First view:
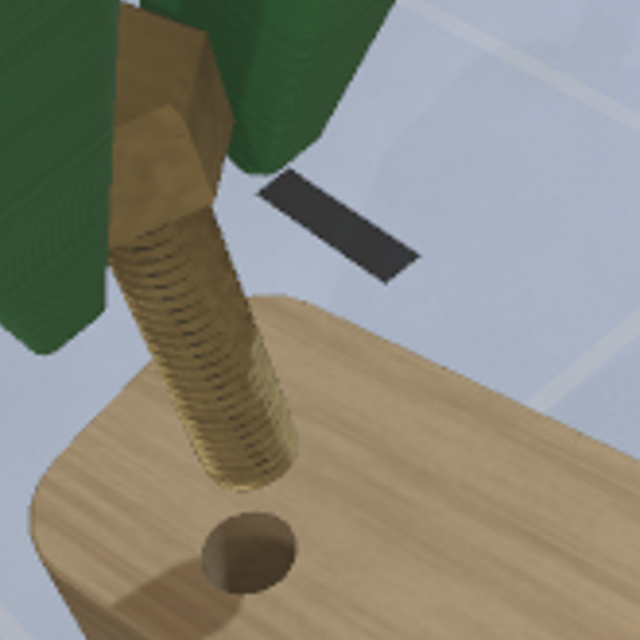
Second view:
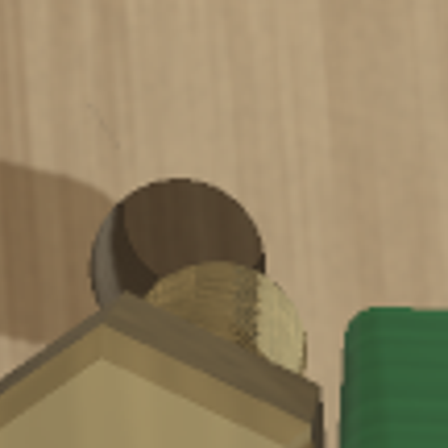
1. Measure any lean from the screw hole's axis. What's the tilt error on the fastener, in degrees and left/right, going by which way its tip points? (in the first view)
2° right
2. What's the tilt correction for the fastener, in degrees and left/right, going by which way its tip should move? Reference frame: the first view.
2° left
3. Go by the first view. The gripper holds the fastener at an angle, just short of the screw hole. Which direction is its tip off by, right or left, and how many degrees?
Right, 2 degrees
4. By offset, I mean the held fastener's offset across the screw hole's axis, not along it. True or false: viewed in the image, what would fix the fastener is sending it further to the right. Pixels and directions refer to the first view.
False
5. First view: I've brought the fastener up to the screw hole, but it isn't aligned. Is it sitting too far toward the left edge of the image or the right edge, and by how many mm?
The right edge, 3.0 mm
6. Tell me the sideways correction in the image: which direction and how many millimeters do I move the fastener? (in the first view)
Left, 3.0 mm
